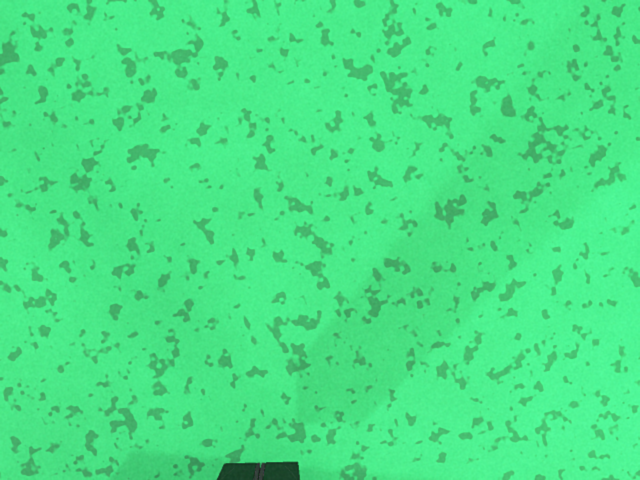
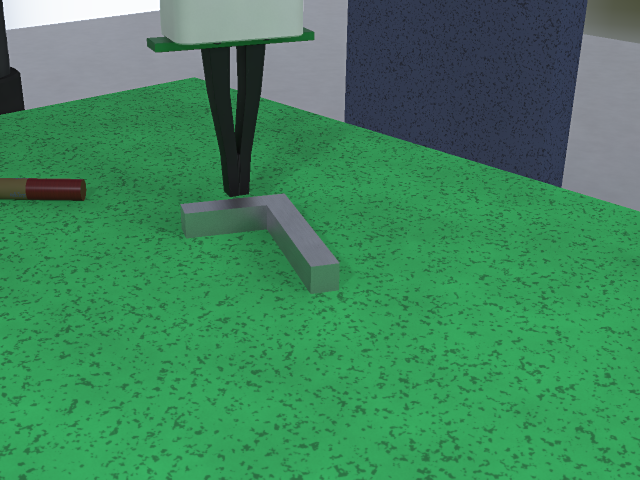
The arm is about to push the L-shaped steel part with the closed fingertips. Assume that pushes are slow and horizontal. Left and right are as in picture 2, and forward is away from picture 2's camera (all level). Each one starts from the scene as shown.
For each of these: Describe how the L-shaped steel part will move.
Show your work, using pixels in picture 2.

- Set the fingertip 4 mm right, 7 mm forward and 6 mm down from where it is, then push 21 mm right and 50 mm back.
Center of mass: [272, 231]
Path: [243, 197] to [267, 224]
Looking along the push, its line passes 3 mm left of the center of mass.
That leaves almost no lever to turn it.
Answer: It slides along with almost no turn.

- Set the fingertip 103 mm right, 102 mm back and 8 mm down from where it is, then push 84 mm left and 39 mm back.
Center of mass: [272, 231]
Path: [388, 267] to [248, 294]
Looking along the push, its line passes 70 mm left of the center of mass.
Pushing on the left turns it clockwise.
Answer: It slides, and turns clockwise by about 35° (seen from above).

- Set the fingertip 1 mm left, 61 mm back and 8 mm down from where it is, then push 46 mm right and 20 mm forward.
Center of mass: [272, 231]
Path: [226, 236] to [297, 225]
Looking along the push, its line passes 11 mm left of the center of mass.
Pushing on the left turns it clockwise.
Answer: It slides, and turns clockwise by about 15° (seen from above).
